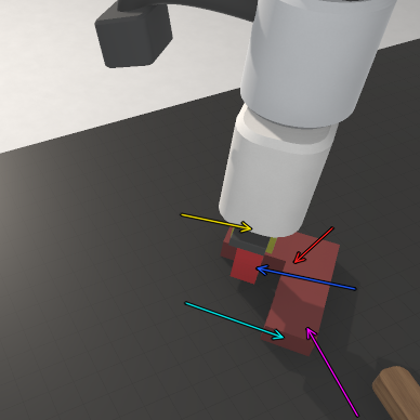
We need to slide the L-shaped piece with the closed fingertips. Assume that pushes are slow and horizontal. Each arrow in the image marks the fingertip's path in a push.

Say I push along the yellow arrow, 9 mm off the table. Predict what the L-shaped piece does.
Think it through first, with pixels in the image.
The push goes from (181, 214) to (250, 228).
In the image, it goes mostly right.
The center of mass is at (286, 273).
The push's line passes above the center of mass.
Pushing right, above the center of mass, turns it clockwise.
Answer: It slides, and turns clockwise by about 10° (seen from above).
